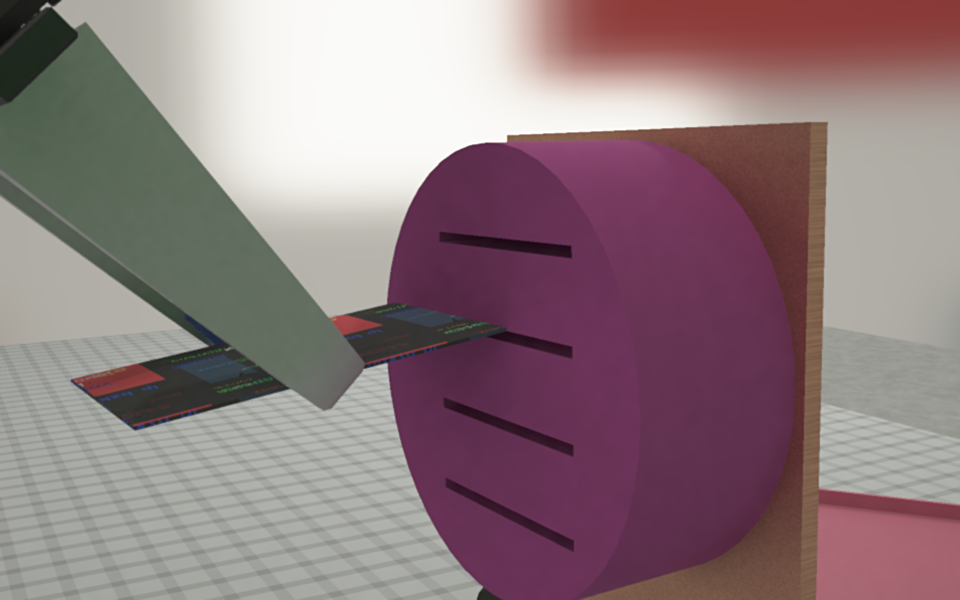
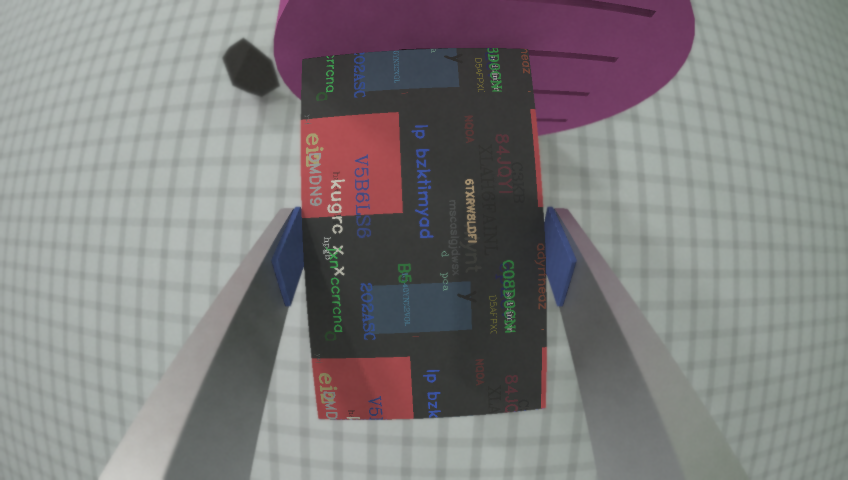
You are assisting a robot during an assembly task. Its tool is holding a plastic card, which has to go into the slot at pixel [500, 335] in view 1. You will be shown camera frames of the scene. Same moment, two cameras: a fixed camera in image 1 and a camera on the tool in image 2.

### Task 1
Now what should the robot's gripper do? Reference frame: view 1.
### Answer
Tilt the plastic card's rear end 7° toward the top of the picture, pivoting on its tip. Move the plastic card 0.6 cm toward the bottom of the picture and 2.3 cm nearer to the camera. Then push it straight in.
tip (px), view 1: (446,315)
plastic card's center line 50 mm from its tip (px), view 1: (259,362)
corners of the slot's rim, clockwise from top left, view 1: (441,315), (572,346), (572,359), (441,325)
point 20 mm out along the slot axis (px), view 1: (425,344)
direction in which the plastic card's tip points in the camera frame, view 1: [0.83, -0.21, 0.51]
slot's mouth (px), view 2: (514,52)
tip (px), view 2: (415,49)
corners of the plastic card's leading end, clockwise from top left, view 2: (307,57), (522,48), (521,49), (308,59)
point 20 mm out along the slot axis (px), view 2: (523,126)
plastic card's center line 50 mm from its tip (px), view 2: (425,264)
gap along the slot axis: 0.1 cm
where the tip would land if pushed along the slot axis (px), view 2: (415,47)
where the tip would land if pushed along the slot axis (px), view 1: (448,315)
